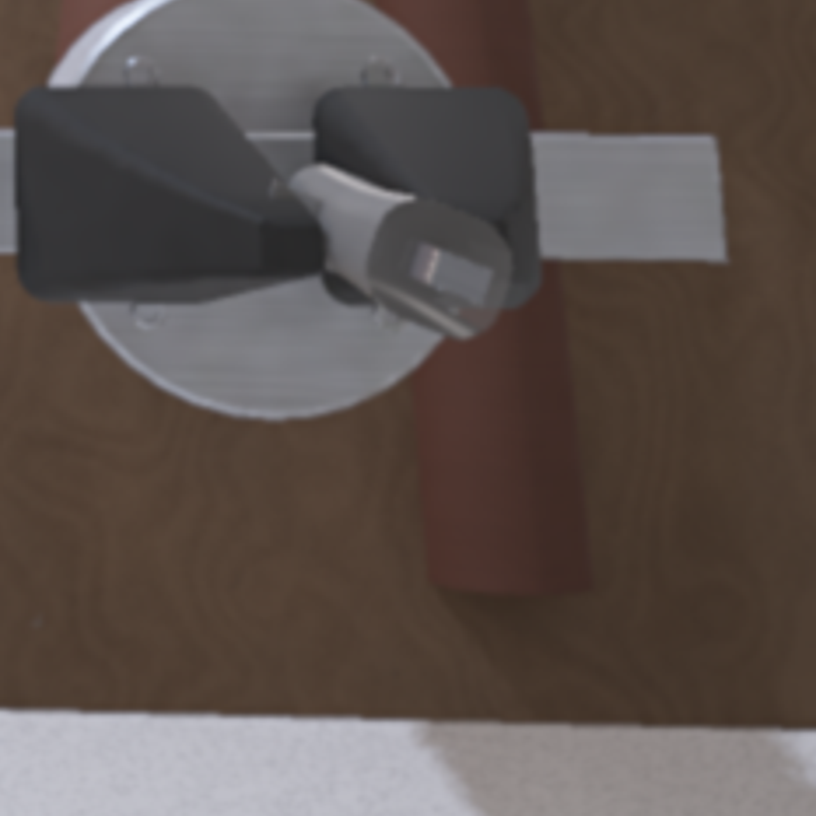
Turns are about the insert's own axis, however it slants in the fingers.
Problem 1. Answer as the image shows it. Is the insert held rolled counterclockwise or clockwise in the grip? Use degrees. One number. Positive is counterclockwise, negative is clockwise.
-22
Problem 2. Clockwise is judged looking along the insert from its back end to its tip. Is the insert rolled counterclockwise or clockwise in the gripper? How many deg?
22° counterclockwise
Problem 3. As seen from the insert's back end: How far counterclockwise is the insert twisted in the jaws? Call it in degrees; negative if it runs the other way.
22
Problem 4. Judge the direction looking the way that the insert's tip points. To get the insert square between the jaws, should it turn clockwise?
Yes
